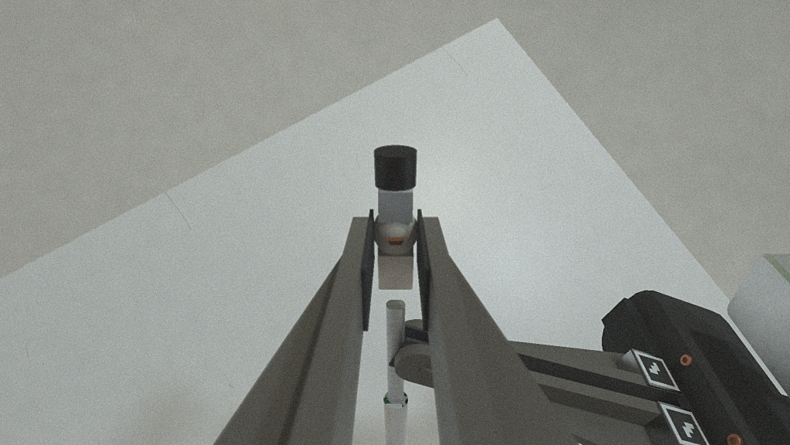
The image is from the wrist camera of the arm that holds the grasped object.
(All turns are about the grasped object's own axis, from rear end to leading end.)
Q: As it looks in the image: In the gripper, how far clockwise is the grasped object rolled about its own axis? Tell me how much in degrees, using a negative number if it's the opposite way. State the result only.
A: 0
